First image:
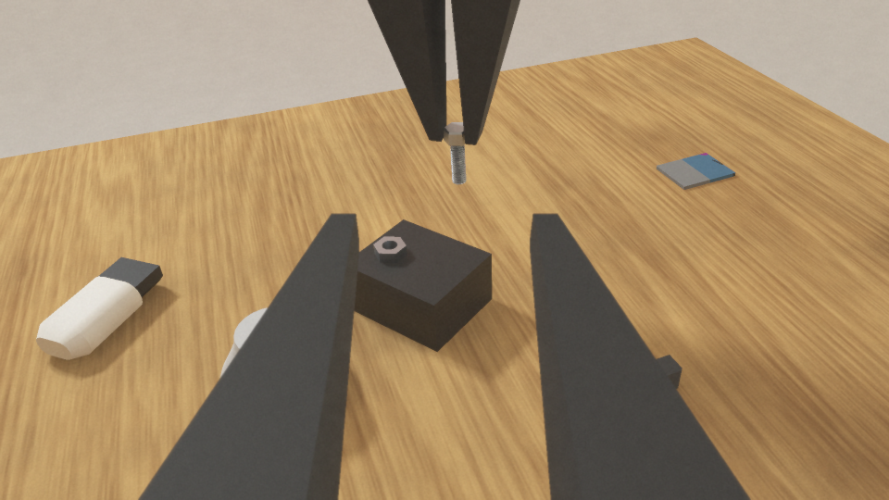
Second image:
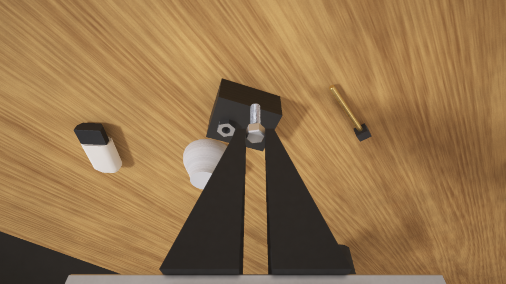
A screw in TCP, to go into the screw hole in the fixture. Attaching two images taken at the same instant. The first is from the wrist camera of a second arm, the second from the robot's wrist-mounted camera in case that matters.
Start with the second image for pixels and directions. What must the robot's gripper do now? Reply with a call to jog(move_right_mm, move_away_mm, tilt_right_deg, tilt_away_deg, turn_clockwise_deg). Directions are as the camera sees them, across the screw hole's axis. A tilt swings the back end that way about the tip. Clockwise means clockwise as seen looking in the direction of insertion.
jog(-17.9, 32.8, 0, -2, 0)
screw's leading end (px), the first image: x=459, y=181
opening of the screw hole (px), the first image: x=389, y=245
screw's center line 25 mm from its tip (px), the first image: x=456, y=127
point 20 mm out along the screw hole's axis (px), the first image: x=385, y=203
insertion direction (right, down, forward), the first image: [0.05, 0.81, 0.59]
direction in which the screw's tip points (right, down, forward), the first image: [0.06, 0.78, 0.62]
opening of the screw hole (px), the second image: x=226, y=130
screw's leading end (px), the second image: x=255, y=107
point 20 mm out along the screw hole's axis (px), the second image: x=223, y=150
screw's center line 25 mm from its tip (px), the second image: x=255, y=137
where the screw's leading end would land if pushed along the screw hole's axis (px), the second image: x=255, y=93
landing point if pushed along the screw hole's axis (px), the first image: x=460, y=210
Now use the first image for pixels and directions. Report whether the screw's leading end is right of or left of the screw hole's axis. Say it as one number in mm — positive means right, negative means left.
30
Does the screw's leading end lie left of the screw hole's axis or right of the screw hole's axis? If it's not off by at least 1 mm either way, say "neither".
right
